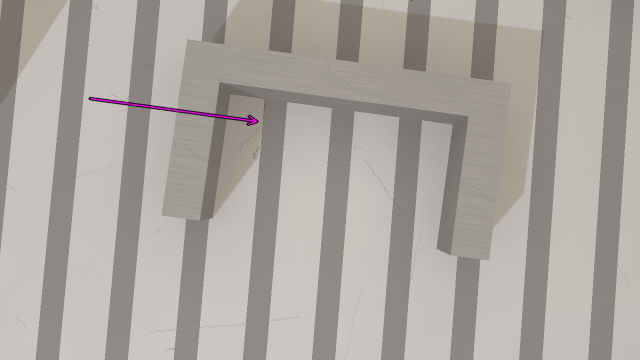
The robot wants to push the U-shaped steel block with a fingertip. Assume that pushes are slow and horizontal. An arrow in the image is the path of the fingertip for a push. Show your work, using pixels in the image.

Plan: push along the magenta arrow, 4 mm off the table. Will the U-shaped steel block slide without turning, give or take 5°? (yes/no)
Center of mass: (339, 124)
Path: (90, 98) to (256, 121)
Looking along the push, its line passes 2 mm right of the center of mass.
That leaves almost no lever to turn it.
Answer: yes
